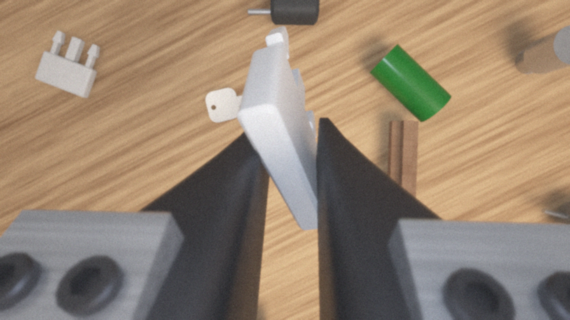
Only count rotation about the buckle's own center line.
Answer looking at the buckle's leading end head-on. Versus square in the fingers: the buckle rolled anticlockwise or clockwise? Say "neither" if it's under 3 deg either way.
Clockwise

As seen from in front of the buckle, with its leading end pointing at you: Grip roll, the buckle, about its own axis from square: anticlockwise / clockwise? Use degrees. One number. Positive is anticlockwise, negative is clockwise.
-17

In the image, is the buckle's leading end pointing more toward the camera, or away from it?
Away

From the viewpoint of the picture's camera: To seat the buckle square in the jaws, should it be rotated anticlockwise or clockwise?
Clockwise
